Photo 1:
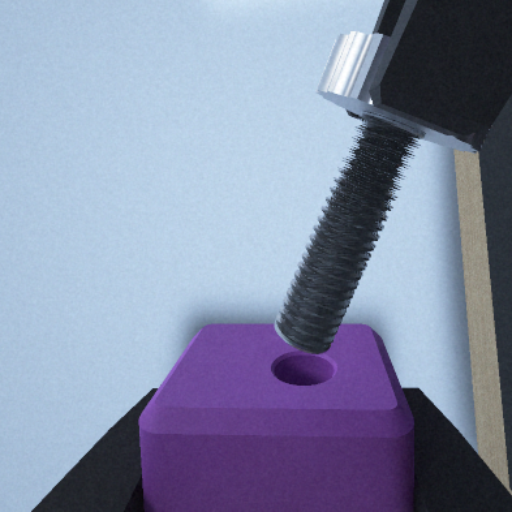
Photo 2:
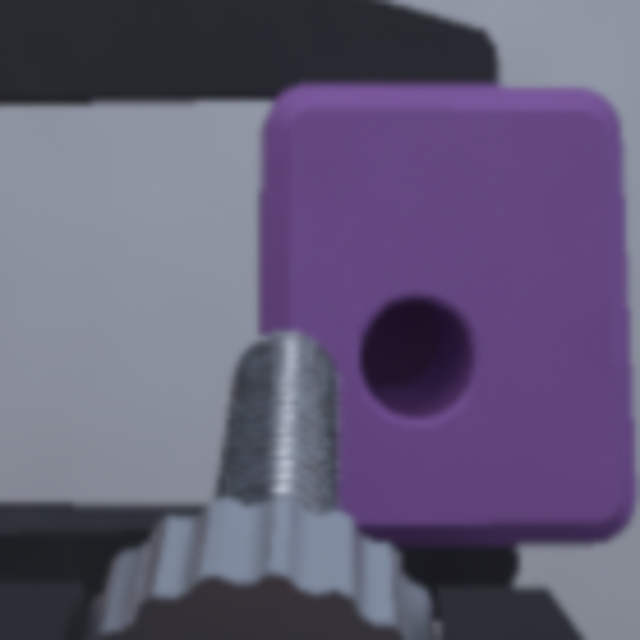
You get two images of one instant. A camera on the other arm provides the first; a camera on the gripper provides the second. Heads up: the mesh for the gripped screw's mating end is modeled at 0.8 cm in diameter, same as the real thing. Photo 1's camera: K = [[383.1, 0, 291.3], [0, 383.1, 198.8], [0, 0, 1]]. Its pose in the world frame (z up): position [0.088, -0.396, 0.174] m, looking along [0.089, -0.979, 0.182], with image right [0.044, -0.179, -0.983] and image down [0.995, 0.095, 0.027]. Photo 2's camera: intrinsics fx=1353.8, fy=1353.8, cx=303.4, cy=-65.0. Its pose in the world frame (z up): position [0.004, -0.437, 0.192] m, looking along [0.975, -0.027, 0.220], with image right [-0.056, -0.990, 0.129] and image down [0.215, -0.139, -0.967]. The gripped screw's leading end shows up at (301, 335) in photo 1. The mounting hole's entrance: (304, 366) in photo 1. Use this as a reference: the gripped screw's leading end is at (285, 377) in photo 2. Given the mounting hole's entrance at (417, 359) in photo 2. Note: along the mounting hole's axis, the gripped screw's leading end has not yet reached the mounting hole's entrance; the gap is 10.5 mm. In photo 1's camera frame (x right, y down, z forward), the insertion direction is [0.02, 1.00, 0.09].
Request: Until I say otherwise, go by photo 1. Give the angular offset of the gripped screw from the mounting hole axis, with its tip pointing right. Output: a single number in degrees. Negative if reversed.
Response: -23

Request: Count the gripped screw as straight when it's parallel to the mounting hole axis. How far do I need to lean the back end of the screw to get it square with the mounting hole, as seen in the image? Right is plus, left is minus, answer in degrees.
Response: -23°

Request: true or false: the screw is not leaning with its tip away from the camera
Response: false

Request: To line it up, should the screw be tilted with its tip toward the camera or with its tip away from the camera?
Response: Tilt it 6° with its tip toward the camera.

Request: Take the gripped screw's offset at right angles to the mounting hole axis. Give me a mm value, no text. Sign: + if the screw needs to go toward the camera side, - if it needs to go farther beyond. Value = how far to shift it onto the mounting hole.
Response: -11.3

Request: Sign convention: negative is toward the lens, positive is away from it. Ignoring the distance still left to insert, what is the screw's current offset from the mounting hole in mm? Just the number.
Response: -11.3

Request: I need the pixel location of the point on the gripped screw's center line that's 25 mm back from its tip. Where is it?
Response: (380, 152)

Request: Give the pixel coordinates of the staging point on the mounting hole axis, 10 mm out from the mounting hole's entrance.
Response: (302, 305)

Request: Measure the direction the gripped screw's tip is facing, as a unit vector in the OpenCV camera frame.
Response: [-0.36, 0.91, 0.18]

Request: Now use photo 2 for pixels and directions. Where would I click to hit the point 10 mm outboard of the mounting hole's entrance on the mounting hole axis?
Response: (435, 374)

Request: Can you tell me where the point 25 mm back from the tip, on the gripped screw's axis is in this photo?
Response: (266, 608)

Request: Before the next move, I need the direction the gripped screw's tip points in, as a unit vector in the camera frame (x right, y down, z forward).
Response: [0.03, -0.20, 0.98]

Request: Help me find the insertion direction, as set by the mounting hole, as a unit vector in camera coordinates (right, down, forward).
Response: [-0.05, 0.19, 0.98]

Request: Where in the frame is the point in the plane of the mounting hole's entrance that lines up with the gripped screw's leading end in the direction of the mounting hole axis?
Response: (280, 361)

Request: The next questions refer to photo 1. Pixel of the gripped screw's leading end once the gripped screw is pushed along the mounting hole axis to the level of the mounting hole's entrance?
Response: (303, 412)

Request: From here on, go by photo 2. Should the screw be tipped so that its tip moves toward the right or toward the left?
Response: Its tip should move toward the left.

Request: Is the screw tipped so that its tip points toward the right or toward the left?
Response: Its tip points toward the right.
